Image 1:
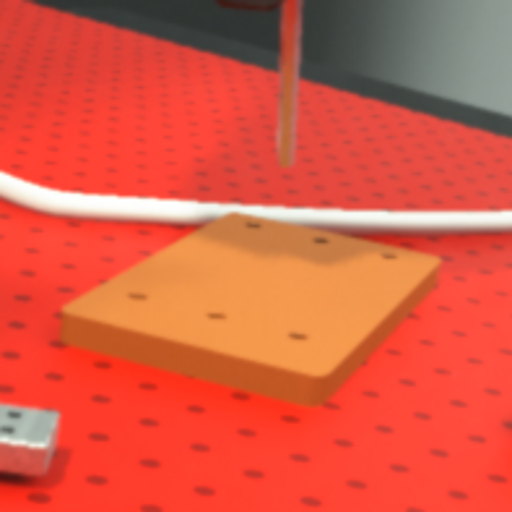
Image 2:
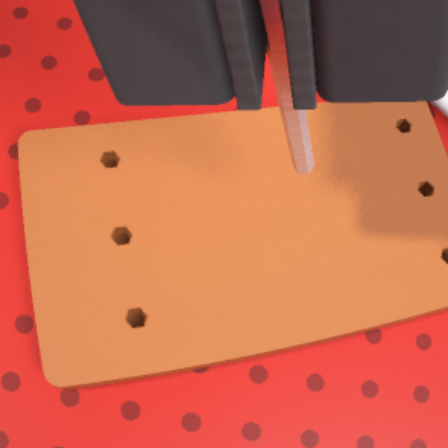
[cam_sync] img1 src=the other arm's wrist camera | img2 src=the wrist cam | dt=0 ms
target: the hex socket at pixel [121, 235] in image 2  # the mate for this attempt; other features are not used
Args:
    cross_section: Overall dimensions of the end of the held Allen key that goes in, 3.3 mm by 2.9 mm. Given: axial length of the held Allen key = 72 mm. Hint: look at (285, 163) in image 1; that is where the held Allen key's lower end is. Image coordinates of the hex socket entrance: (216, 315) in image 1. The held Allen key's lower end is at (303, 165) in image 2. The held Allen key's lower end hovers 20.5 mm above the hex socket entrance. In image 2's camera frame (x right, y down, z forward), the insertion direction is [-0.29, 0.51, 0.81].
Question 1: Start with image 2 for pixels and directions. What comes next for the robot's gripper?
Tilt the held Allen key's top 17.4° right and 9.9° to the far side, pivoting on its tip. Roll it 15.7° counterclockwise, as seen from its top. Move the held Allen key 24.0 mm left and 14.2 mm to the near side. Then push it straight in.
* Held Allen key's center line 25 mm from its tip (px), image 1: (291, 26)
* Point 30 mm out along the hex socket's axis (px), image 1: (242, 132)
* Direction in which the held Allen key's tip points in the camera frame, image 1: [0.02, 0.66, 0.75]
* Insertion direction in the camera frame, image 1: [-0.12, 0.86, 0.50]
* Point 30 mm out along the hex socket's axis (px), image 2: (124, 161)
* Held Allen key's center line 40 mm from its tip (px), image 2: (276, 20)
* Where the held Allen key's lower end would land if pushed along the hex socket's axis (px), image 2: (273, 212)
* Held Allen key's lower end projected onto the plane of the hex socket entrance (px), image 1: (267, 277)
